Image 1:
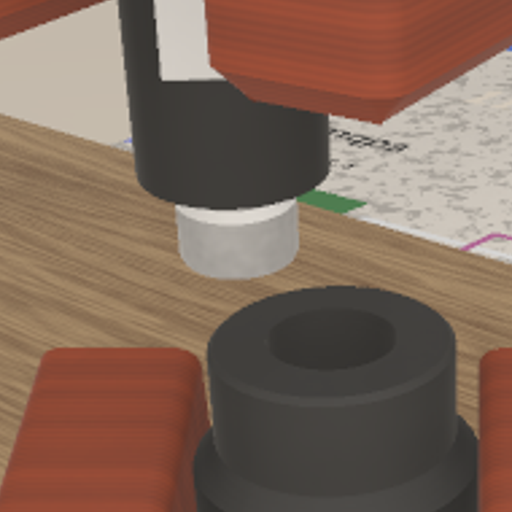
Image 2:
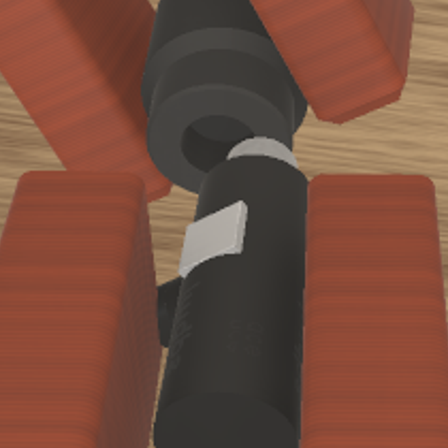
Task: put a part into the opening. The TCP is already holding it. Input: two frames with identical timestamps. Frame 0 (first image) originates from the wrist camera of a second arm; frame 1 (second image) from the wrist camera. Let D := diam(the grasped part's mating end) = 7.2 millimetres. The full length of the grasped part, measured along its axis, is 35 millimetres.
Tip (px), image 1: (239, 252)
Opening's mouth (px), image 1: (331, 338)
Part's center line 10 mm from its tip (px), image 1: (229, 99)
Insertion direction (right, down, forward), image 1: [0.00, 0.88, 0.47]
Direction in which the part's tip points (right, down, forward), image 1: [-0.01, 0.86, 0.51]
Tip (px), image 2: (262, 164)
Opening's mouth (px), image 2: (219, 145)
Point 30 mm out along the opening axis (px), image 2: (193, 364)
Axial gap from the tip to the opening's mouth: 5.8 mm
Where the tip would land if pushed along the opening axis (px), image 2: (264, 129)
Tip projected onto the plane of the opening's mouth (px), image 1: (246, 335)
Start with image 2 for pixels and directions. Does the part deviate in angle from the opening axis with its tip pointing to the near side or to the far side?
Far side
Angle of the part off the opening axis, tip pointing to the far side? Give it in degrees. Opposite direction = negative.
2
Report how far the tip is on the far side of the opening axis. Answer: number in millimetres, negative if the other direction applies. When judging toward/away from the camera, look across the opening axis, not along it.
-2.8
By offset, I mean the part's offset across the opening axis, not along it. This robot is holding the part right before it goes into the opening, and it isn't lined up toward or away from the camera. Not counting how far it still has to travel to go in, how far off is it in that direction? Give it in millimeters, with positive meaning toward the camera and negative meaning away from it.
+2.8 mm
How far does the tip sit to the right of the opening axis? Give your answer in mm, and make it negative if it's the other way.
4.6
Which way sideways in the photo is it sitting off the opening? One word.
right
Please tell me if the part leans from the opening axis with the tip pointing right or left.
Right
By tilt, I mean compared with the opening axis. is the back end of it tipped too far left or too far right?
left
